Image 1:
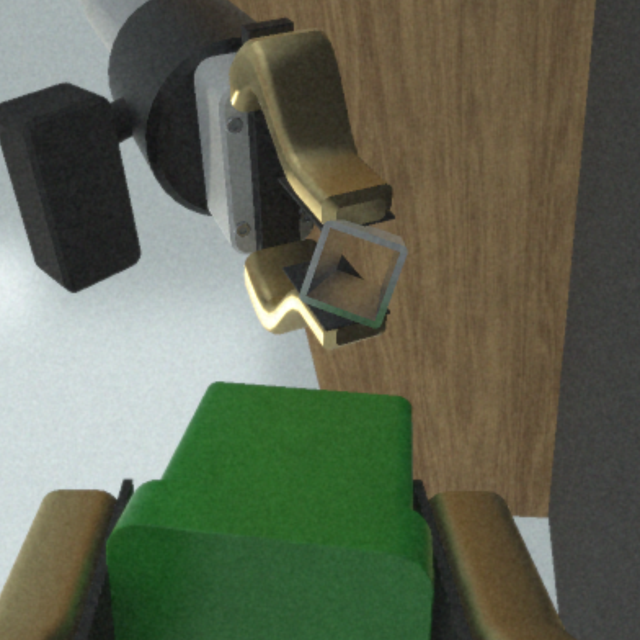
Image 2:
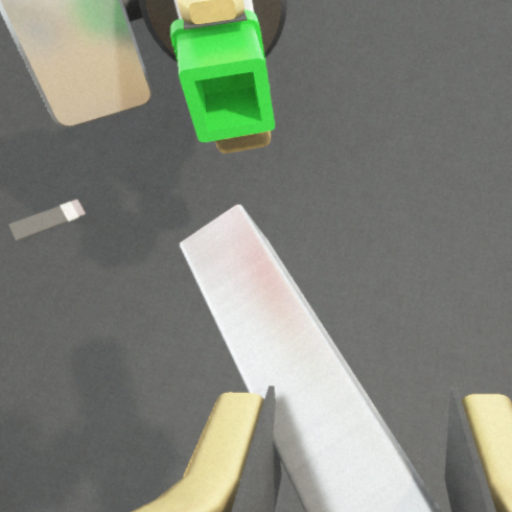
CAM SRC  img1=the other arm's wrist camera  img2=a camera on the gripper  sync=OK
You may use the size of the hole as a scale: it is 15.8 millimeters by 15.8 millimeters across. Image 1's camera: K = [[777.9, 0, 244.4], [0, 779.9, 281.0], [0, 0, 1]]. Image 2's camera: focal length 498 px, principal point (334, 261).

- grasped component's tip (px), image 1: (352, 274)
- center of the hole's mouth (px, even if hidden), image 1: (305, 477)
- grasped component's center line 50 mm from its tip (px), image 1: (363, 259)
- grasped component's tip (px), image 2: (226, 243)
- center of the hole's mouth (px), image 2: (230, 102)
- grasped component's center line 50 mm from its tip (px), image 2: (340, 446)
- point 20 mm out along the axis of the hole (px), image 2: (237, 144)
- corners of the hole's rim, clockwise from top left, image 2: (194, 81), (253, 71), (262, 121), (208, 131)
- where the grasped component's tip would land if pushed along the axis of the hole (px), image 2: (209, 111)
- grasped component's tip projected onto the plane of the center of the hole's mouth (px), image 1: (320, 431)

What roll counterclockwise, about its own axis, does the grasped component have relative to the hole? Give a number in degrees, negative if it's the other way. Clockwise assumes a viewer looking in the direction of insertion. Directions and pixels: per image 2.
17

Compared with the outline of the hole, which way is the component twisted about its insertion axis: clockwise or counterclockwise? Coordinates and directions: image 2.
It's twisted counterclockwise.

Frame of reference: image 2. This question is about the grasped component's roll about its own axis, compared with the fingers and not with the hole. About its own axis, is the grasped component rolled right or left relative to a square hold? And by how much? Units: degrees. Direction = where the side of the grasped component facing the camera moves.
left, 17 degrees

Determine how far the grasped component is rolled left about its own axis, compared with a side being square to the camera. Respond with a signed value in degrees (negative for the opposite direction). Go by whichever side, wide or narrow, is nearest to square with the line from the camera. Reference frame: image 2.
9

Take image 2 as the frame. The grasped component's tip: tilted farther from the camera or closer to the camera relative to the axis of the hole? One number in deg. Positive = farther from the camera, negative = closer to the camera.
2

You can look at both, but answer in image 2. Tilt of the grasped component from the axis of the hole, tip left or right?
left

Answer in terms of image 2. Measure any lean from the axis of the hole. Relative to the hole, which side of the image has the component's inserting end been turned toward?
Left

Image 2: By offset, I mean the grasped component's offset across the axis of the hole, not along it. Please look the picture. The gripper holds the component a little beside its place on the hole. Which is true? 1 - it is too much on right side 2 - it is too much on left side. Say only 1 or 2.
2
